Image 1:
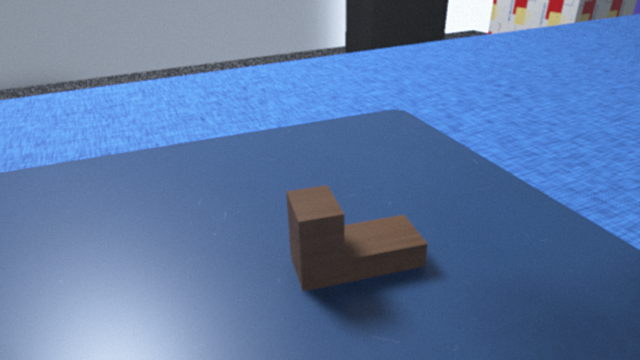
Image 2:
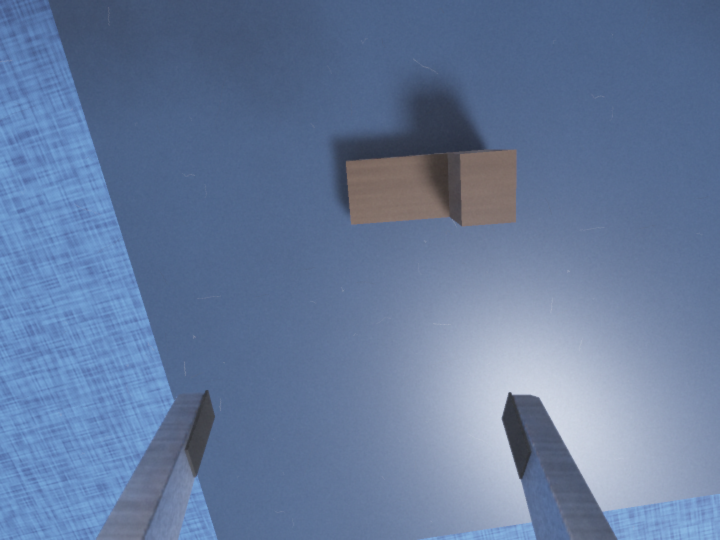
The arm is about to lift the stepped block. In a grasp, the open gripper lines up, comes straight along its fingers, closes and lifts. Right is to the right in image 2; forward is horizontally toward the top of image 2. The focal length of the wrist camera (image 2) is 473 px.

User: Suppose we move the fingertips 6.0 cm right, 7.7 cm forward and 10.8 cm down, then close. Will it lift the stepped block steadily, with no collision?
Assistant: No

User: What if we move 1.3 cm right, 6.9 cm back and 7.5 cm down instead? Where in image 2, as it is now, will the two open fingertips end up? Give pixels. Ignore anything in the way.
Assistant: [303, 453] and [474, 454]

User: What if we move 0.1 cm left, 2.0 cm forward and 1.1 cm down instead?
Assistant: [214, 316] and [494, 318]

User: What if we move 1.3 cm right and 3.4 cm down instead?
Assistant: [282, 350] and [514, 352]

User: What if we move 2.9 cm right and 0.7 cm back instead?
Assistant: [320, 425] and [609, 427]
